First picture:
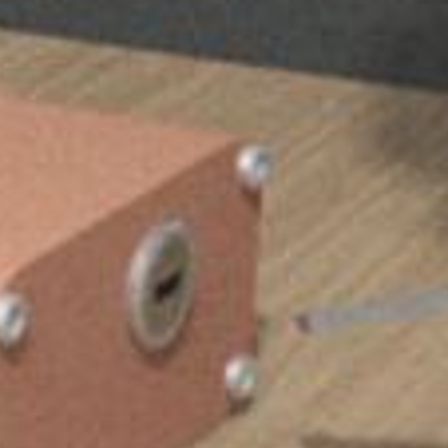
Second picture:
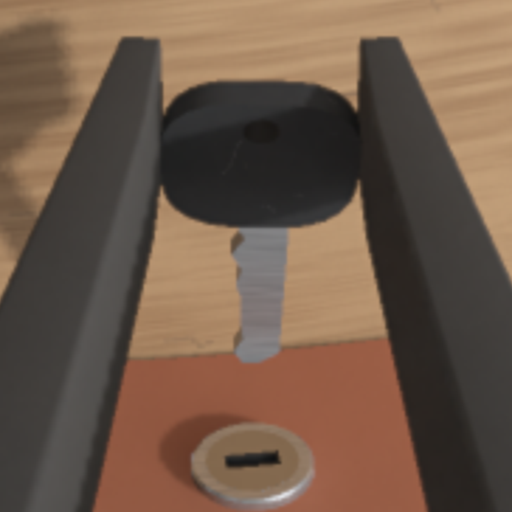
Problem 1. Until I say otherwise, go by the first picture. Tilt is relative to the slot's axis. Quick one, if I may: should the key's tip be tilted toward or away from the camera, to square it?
Toward

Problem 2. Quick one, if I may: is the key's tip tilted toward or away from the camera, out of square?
Away

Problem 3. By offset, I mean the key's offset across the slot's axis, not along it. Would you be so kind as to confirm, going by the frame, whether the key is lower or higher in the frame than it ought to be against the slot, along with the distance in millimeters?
Lower, 1 mm

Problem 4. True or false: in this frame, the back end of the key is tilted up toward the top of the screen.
True

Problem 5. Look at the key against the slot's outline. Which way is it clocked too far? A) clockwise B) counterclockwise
A
